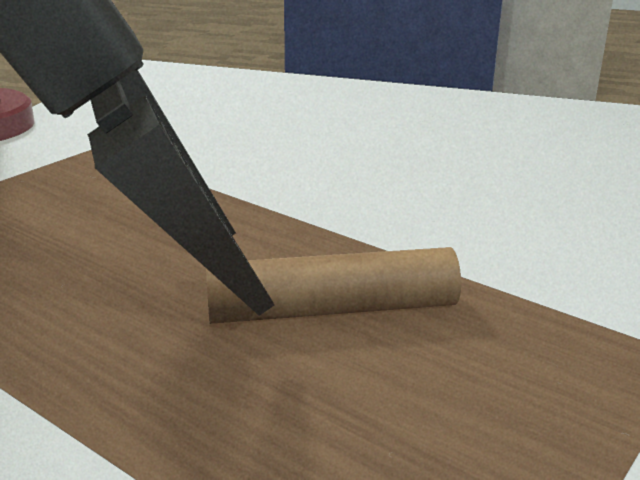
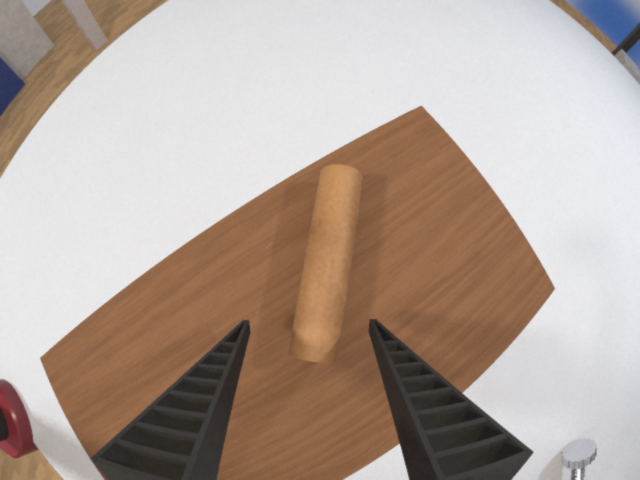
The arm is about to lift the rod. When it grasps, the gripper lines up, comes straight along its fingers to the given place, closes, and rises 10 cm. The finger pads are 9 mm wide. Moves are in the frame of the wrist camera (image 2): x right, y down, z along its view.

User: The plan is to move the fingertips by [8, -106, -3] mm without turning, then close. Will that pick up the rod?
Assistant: No.

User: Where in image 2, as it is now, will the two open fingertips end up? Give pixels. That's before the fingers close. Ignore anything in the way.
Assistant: [261, 145] and [382, 146]

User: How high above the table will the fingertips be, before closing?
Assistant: 54 mm
